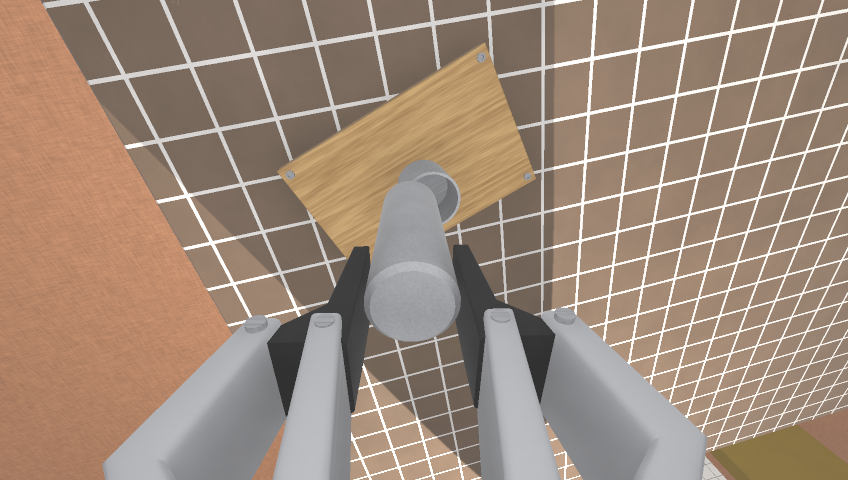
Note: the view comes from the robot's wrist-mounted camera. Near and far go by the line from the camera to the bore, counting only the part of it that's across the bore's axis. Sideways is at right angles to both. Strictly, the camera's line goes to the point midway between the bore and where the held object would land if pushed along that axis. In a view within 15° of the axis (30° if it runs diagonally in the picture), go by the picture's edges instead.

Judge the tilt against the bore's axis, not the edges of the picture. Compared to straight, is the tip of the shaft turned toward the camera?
No
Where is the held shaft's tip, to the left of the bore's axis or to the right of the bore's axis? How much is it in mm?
12 mm left
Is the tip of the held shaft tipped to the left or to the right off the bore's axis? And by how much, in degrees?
6.5° right
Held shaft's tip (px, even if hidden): [410, 206]
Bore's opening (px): [432, 200]
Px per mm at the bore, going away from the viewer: 1.6
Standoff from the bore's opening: 3 mm
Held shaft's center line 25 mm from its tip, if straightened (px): [417, 223]
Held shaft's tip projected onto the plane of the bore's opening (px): [409, 204]
